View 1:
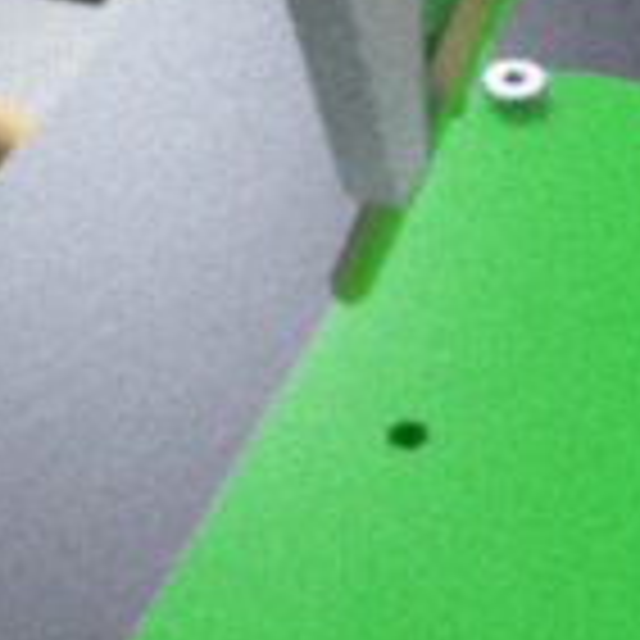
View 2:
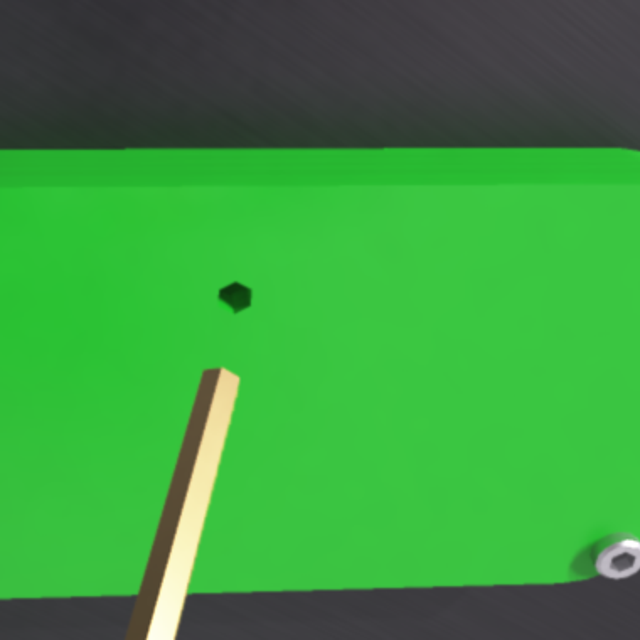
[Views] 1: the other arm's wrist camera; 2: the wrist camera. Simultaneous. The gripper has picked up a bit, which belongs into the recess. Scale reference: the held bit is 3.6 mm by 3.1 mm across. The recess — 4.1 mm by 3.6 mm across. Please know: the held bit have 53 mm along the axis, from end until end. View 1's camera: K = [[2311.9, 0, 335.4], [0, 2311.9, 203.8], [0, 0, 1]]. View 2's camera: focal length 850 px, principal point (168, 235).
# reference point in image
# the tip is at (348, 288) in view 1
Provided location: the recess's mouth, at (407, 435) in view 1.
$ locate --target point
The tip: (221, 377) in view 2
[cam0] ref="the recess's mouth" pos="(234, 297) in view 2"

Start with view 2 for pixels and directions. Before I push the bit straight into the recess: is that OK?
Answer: Not yet. Swing the bit's rear end 22 degrees right and 18 degrees to the near side, pivoting on its tip. Shift the bit 2.8 mm right and 3.8 mm to the far side. Then guide it straight in.
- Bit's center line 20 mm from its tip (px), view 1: (396, 180)
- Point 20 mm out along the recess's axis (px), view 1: (398, 261)
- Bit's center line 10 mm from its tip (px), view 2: (192, 483)
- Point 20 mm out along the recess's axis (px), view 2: (262, 412)
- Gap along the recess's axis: 19.1 mm
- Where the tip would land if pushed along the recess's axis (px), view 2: (202, 273)
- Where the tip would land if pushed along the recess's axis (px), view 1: (360, 454)

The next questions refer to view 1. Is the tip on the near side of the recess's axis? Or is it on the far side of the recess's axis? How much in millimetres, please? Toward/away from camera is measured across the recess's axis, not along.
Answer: 2.0 mm to the near side
